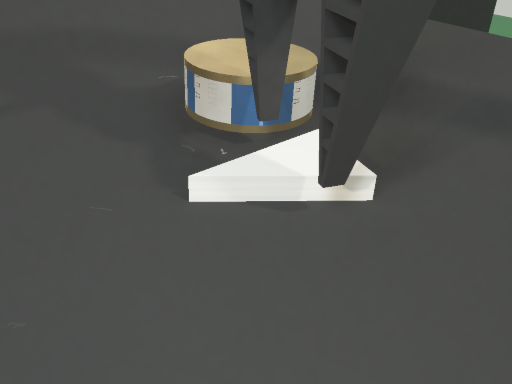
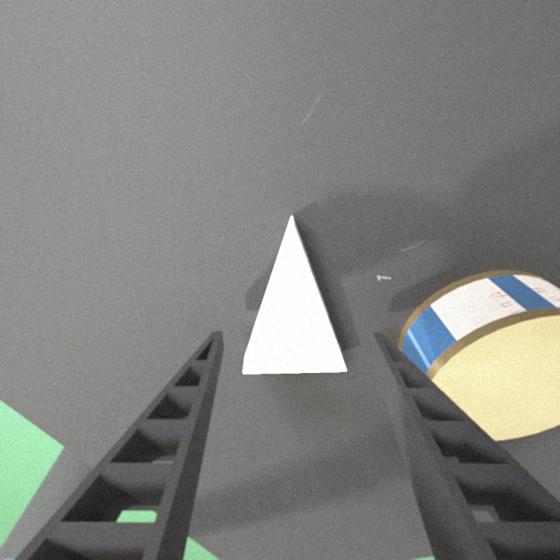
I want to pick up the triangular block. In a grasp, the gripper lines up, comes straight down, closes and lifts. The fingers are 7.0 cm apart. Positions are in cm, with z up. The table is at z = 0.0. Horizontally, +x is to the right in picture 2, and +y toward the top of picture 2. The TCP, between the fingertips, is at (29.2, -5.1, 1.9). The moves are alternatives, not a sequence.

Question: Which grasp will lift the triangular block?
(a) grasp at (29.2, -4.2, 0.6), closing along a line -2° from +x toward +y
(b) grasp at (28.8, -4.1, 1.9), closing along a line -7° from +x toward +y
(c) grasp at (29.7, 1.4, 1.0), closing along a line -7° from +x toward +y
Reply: (a)

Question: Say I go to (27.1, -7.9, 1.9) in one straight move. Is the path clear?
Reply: Yes.

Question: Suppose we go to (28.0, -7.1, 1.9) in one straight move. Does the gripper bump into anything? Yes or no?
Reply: No
